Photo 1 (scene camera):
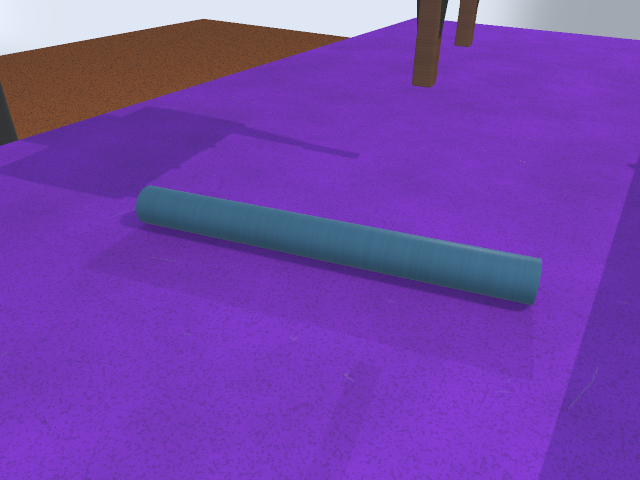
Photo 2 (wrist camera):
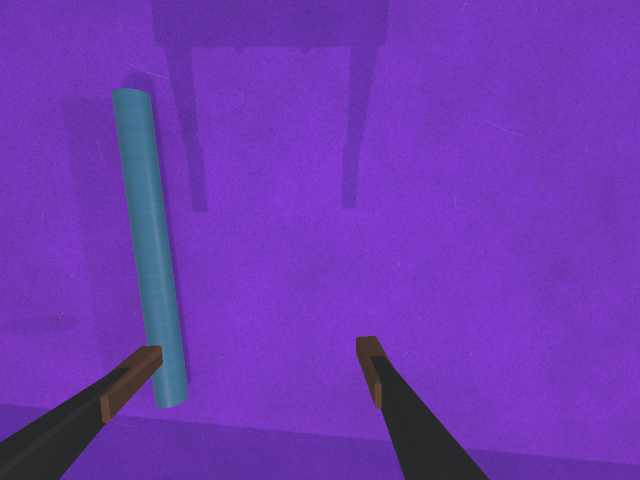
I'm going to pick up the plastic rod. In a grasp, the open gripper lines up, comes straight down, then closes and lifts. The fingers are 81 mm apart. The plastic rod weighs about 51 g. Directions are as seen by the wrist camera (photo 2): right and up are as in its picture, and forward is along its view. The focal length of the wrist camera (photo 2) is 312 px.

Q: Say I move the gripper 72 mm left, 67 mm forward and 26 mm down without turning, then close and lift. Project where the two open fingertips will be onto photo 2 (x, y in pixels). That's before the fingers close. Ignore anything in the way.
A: (102, 357) and (232, 351)

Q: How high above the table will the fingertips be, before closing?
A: 10 mm

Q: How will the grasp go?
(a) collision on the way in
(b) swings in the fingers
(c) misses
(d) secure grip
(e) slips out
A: d

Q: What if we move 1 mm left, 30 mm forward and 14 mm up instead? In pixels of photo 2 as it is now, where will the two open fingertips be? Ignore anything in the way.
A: (189, 305) and (346, 299)
